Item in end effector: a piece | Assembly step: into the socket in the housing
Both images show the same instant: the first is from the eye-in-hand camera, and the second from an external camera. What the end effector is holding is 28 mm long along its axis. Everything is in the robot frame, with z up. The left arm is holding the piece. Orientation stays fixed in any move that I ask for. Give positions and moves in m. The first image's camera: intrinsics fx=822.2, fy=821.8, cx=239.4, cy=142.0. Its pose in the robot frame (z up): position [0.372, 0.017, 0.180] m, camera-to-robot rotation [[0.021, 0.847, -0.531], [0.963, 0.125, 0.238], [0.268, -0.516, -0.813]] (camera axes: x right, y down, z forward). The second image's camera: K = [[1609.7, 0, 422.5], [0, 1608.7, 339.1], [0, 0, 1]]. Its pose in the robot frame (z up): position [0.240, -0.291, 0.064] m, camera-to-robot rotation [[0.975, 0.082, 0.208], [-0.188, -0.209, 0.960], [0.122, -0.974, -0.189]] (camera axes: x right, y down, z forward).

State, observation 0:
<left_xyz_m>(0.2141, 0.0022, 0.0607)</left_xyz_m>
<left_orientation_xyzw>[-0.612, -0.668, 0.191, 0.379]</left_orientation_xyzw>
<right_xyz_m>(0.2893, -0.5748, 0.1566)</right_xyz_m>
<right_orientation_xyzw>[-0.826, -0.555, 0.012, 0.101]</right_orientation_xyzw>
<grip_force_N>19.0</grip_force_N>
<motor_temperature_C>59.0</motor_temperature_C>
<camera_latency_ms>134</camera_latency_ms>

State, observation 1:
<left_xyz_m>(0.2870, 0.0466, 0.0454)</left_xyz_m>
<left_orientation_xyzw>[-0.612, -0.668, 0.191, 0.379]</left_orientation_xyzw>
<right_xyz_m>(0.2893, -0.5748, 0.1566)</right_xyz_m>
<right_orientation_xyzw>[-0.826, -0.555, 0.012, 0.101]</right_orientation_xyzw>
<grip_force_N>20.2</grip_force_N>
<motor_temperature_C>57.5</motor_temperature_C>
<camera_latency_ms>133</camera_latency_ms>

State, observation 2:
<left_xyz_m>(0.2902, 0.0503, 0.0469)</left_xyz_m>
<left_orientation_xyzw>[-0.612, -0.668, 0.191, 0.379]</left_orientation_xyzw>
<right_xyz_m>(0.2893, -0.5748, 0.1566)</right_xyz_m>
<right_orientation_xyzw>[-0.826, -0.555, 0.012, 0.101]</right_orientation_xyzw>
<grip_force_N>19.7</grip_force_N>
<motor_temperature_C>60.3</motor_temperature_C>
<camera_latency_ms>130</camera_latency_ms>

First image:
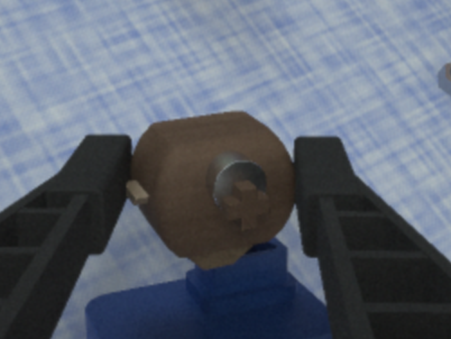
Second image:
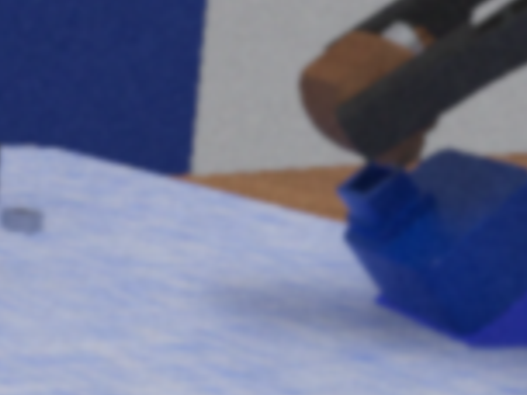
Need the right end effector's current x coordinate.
0.2893 m
